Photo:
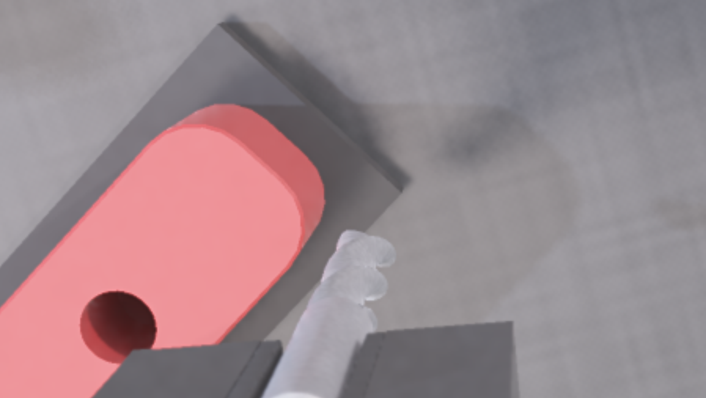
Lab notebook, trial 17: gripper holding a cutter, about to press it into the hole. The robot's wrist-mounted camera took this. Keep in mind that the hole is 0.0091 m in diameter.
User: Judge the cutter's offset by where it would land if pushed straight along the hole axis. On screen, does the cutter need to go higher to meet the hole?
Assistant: No

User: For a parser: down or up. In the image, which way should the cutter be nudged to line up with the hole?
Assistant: down

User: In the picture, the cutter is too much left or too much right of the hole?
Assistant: Too much right
